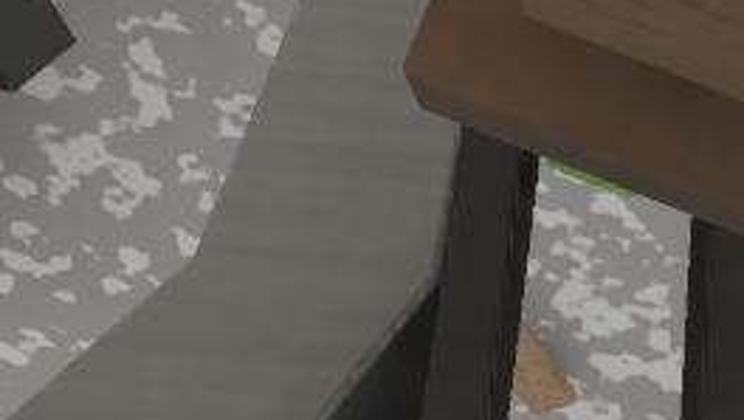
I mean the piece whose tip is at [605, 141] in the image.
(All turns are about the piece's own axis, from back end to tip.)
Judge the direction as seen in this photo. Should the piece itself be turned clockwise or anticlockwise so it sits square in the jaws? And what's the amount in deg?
16° anticlockwise

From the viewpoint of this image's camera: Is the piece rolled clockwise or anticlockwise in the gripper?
Clockwise

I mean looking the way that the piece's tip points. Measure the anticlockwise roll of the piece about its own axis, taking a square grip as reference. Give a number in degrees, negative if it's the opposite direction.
-16
